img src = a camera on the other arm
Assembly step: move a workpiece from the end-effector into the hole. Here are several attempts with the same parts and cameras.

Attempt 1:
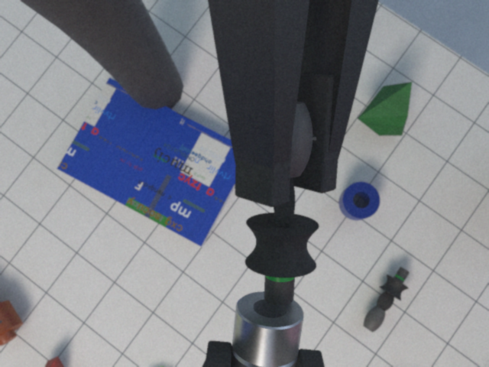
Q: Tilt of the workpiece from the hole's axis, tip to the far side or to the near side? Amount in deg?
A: 3 deg to the near side
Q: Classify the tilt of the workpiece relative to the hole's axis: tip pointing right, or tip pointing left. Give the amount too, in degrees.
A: 4 deg right
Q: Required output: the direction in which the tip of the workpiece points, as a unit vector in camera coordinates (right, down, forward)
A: [-0.03, 0.97, 0.25]
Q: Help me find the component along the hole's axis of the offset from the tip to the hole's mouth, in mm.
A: 0.5

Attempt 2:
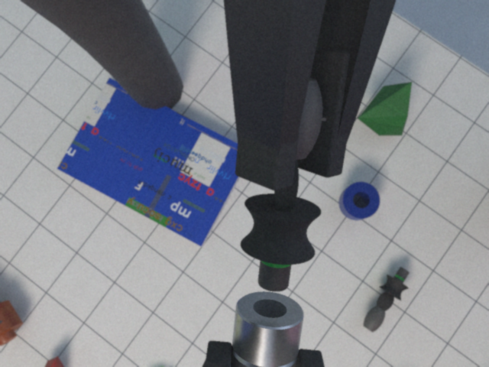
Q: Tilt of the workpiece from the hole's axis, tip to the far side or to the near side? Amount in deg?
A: 0 deg
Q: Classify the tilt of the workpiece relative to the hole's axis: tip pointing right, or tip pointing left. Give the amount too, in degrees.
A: 0 deg
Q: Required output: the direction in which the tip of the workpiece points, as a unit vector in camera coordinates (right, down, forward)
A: [-0.09, 0.95, 0.31]
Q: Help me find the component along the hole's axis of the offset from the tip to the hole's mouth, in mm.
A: 7.0

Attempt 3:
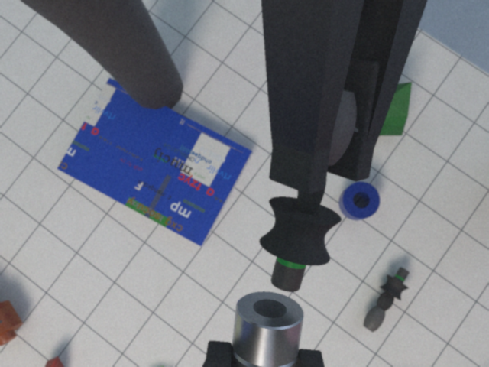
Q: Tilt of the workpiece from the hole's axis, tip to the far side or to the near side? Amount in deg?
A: 4 deg to the near side
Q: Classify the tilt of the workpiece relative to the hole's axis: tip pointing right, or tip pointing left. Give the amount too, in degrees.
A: 7 deg left
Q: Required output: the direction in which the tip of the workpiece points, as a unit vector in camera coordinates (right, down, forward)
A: [-0.22, 0.94, 0.26]
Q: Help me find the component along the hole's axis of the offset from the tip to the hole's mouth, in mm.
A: 5.3
